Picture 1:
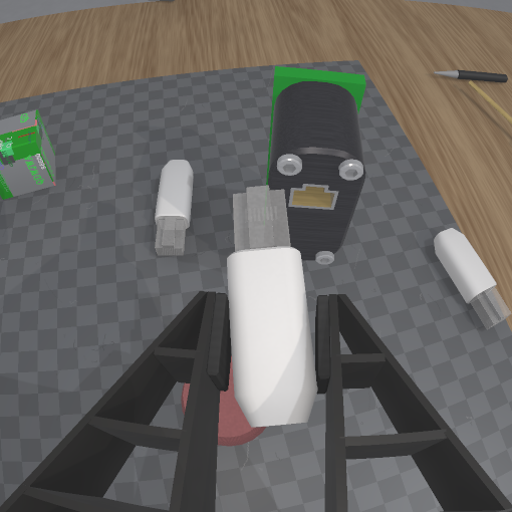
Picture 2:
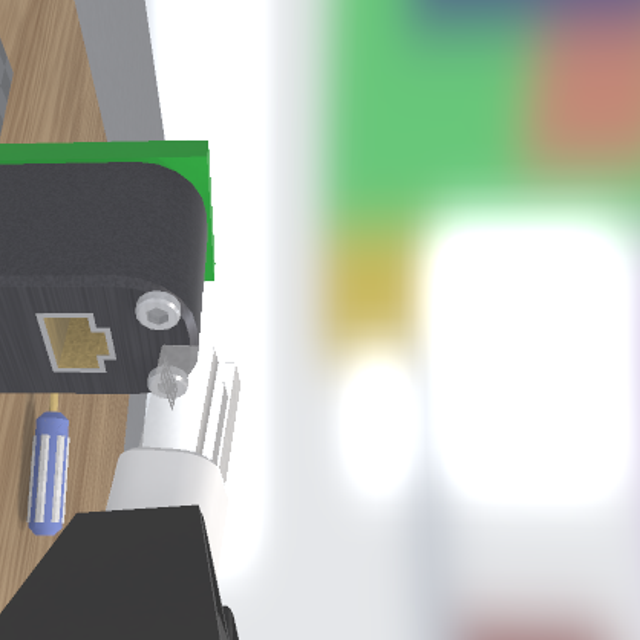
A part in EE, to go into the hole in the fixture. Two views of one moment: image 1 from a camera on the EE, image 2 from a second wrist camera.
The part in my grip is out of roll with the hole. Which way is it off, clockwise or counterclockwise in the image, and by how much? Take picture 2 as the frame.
Counterclockwise, by 6°.
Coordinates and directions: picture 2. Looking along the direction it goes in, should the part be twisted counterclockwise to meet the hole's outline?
No.
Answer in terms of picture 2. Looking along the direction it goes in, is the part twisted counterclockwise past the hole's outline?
Yes.
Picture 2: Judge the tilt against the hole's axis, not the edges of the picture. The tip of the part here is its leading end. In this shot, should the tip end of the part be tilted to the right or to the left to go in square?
It should be tilted to the left.
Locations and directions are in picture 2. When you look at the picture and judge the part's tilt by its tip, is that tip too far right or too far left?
The tip is too far right.
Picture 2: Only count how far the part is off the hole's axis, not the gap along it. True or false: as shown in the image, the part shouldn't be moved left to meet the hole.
False
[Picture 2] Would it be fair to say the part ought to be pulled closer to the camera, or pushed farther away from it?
pushed
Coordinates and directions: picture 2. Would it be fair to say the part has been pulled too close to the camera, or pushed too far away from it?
pulled
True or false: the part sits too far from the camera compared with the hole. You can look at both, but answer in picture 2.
False
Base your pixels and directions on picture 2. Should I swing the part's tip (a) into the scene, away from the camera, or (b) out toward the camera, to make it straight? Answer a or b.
a
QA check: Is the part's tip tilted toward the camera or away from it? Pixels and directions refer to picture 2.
The tip is tilted 9° toward the camera.
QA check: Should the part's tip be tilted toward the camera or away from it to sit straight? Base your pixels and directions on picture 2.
The tip should be tilted 9° away from the camera.
